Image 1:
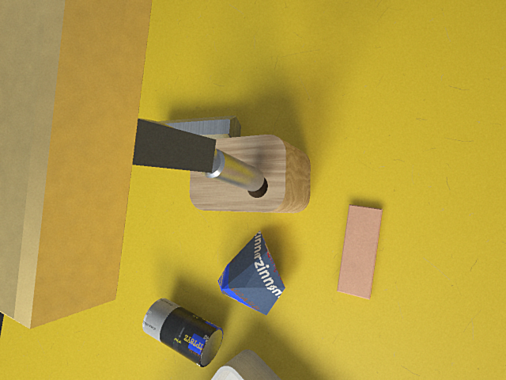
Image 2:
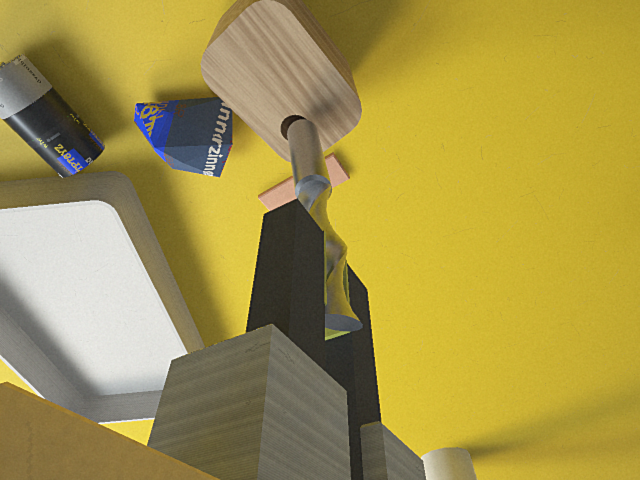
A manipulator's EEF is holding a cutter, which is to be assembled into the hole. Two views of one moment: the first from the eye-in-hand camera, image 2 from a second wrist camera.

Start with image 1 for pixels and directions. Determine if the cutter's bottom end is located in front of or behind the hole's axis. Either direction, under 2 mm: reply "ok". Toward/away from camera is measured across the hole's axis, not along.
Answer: ok
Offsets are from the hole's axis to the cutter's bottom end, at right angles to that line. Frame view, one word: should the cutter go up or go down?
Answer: down
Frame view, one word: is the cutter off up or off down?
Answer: up
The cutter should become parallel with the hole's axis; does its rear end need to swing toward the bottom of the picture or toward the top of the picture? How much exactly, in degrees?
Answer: 3.6° down
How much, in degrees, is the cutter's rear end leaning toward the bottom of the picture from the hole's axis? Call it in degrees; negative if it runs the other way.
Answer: -3.6
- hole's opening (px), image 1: (257, 186)
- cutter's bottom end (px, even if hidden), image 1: (254, 179)
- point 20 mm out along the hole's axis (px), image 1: (239, 182)
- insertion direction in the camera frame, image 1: [0.44, 0.08, 0.90]
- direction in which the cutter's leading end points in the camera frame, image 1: [0.41, 0.13, 0.90]
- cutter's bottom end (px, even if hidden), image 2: (302, 132)
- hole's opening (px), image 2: (295, 129)
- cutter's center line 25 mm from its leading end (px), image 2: (308, 164)
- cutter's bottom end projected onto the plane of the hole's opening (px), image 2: (301, 126)
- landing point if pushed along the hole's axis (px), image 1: (258, 180)
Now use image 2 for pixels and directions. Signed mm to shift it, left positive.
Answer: 2.7 mm
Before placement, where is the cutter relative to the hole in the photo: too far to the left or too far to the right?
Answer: It's too far to the right.
